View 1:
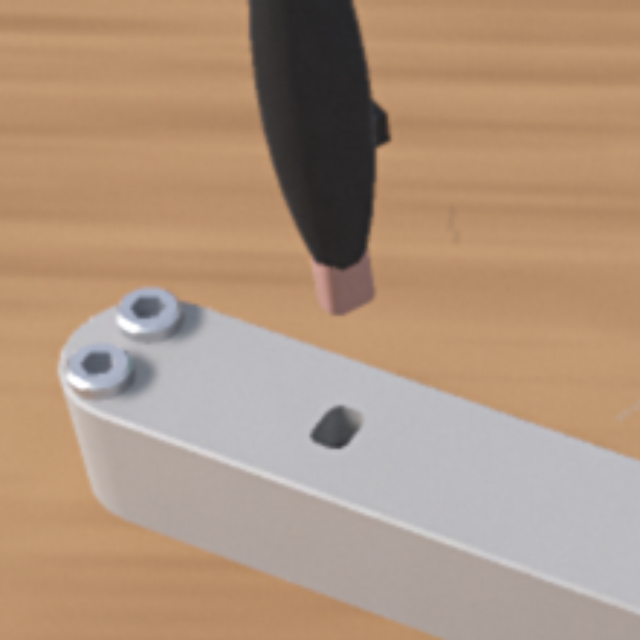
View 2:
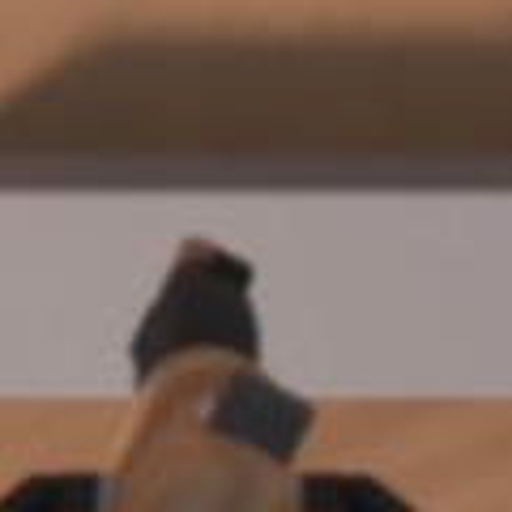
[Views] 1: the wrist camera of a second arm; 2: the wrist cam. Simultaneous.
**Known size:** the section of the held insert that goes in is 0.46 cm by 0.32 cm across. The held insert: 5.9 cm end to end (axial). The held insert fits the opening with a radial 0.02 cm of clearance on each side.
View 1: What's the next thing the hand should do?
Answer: Twist the held insert 27° counterclockwise, as seen from its rear end. Shift the held insert 2.5 mm left and 3.9 mm towards the camera. Then slide it straight in.
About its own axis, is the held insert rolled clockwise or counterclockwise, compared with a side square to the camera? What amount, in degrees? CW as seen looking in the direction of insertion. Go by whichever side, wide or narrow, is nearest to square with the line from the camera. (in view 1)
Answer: 27° counterclockwise
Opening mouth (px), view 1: [337, 427]
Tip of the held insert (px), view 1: [346, 298]
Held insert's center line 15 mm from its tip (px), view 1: [325, 160]
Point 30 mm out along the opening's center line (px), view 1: [291, 152]
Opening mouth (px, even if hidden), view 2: [197, 298]
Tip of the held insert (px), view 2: [192, 269]
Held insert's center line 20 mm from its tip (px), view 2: [196, 347]
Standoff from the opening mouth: 10.9 mm
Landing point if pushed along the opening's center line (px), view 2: [193, 235]
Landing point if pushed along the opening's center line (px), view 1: [361, 391]
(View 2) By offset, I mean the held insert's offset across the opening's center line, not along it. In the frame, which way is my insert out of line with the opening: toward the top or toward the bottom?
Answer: top
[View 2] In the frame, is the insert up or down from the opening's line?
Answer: It's up from the line in the frame.
